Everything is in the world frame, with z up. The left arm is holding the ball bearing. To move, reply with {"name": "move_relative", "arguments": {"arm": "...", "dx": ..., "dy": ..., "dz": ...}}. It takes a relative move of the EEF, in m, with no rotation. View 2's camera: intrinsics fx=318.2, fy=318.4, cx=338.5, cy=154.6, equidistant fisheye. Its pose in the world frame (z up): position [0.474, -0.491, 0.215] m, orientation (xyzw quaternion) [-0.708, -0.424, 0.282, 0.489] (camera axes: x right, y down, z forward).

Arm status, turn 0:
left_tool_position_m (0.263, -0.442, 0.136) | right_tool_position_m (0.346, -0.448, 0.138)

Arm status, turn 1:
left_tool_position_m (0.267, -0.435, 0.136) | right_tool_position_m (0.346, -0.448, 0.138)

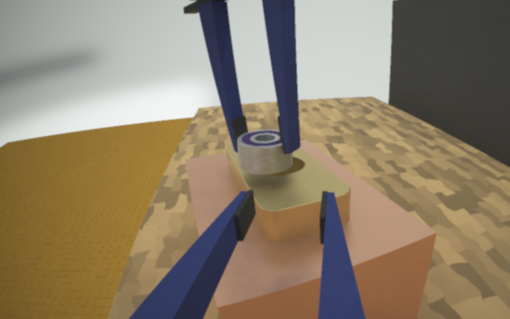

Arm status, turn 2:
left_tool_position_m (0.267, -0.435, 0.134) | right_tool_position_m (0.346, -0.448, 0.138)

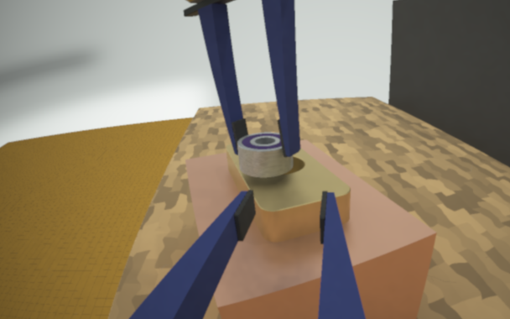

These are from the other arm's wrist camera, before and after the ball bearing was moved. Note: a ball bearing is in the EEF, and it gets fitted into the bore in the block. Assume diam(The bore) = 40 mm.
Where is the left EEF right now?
(0.267, -0.435, 0.134)
